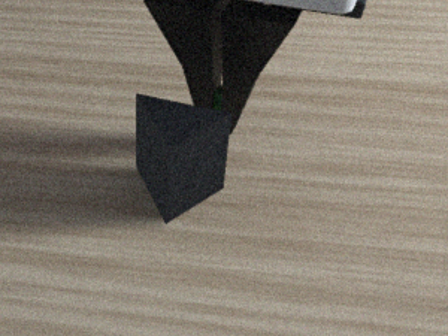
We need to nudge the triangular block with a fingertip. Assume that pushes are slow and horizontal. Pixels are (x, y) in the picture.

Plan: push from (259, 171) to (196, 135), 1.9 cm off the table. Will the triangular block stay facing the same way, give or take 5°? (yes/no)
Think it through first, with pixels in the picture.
In the picture, it goes mostly left.
The center of mass is at (176, 155).
The push's line passes above the center of mass.
Pushing left, above the center of mass, turns it counterclockwise.
Answer: no
